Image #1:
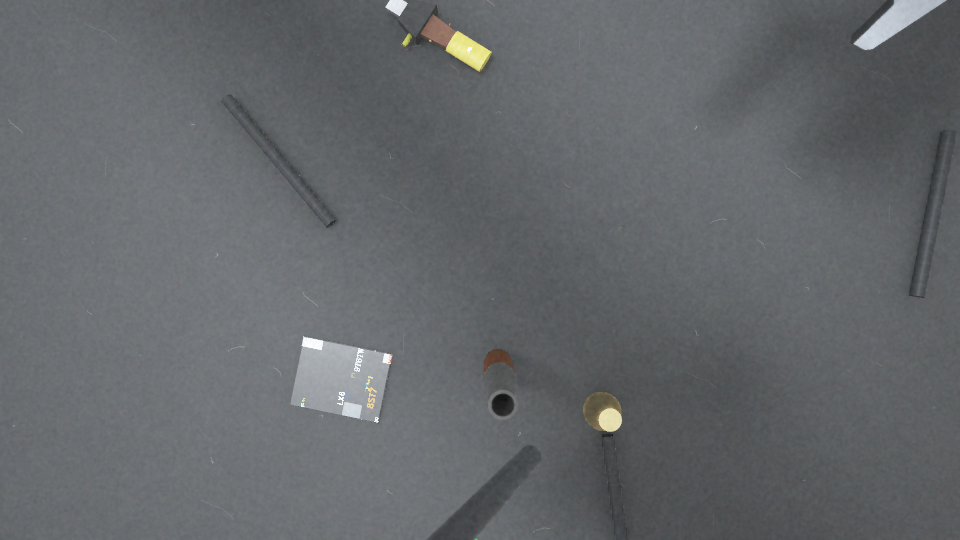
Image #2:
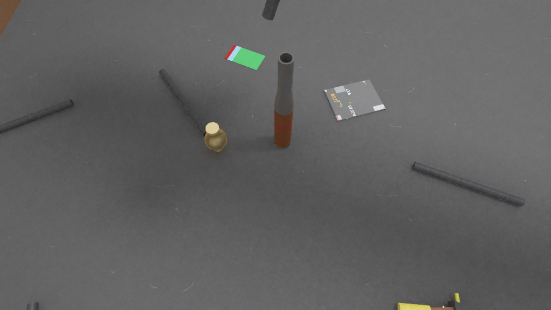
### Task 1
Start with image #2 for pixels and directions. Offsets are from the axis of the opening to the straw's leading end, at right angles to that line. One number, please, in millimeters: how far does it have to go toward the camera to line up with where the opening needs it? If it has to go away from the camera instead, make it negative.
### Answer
+5.3 mm
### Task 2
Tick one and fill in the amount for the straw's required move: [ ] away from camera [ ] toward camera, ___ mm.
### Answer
Toward camera, 5.3 mm
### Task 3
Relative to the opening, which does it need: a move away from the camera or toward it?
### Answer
toward
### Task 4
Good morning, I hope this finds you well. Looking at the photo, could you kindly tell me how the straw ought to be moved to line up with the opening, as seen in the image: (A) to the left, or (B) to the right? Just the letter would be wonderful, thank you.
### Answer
B
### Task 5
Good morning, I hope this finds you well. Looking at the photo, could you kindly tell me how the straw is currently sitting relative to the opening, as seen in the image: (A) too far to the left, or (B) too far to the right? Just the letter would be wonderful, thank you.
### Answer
A
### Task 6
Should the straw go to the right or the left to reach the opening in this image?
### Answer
The right
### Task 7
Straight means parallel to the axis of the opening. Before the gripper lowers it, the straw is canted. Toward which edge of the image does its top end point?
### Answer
Right
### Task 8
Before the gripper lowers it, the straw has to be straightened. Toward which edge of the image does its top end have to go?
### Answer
Left
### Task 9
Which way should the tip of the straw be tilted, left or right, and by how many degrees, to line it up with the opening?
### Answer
Right, 18 degrees
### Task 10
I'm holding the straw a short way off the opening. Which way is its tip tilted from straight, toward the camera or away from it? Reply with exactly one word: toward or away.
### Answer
toward
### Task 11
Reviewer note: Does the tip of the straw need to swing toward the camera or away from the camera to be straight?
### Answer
The tip needs to swing 11° away from the camera.
